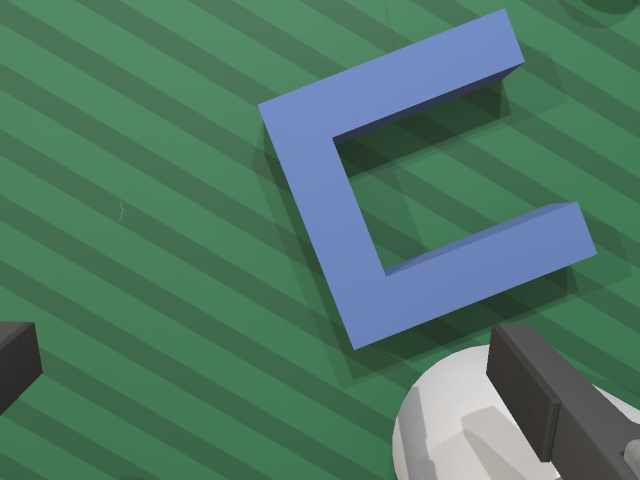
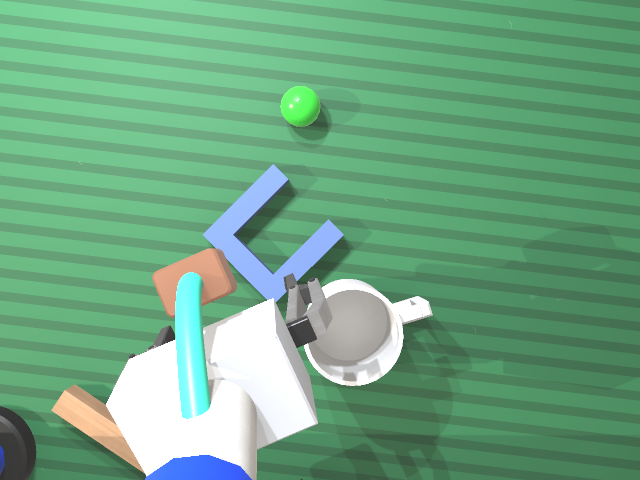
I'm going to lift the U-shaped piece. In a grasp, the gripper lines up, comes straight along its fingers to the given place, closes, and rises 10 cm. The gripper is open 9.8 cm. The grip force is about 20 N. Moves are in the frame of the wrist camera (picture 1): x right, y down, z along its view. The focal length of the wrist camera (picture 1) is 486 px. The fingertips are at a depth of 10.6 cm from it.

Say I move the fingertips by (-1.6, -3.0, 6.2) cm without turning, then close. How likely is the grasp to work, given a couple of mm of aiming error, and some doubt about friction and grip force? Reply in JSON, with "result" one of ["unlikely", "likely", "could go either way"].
{"result": "could go either way"}

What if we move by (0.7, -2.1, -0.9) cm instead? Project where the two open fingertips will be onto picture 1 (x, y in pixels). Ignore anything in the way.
(50, 252) and (538, 256)

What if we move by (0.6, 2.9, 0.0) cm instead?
(67, 478) and (515, 478)

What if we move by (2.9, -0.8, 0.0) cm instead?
(172, 310) and (619, 312)

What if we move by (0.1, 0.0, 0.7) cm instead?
(60, 340) and (481, 342)

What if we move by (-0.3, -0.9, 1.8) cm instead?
(70, 297) and (453, 299)

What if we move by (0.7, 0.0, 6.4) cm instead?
(165, 306) and (445, 308)
